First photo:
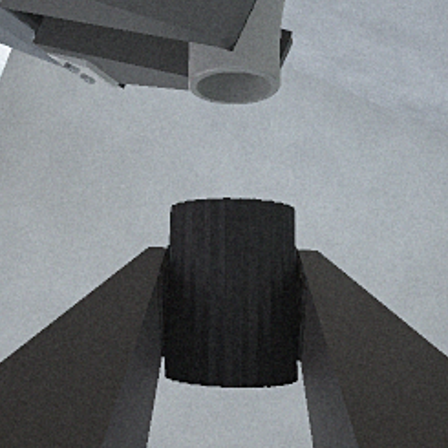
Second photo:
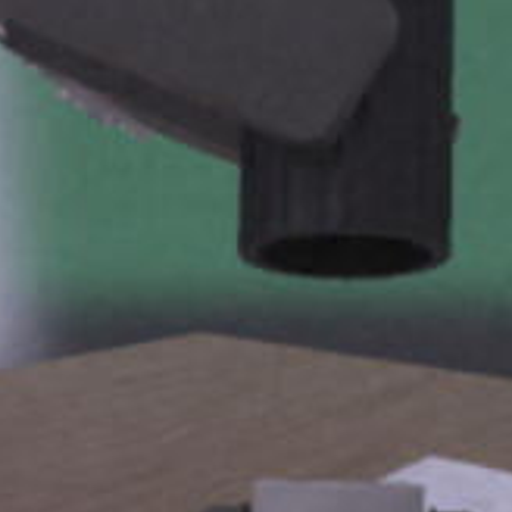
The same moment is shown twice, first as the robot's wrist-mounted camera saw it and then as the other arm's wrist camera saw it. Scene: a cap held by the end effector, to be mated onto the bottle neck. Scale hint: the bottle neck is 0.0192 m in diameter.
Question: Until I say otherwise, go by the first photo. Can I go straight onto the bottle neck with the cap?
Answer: Yes. It's lined up and straight, so slide it straight on.
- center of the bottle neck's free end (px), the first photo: (233, 88)
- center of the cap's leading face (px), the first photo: (232, 209)
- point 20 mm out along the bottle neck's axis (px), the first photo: (232, 181)
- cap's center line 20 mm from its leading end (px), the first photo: (231, 314)
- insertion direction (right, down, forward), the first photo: [0.02, -0.98, 0.22]
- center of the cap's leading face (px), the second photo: (343, 257)
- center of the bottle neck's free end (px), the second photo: (339, 482)
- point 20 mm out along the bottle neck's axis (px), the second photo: (342, 306)
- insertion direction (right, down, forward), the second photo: [-0.02, 1.00, -0.07]
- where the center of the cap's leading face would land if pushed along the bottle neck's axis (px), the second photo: (339, 482)
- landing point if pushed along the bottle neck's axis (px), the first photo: (233, 88)
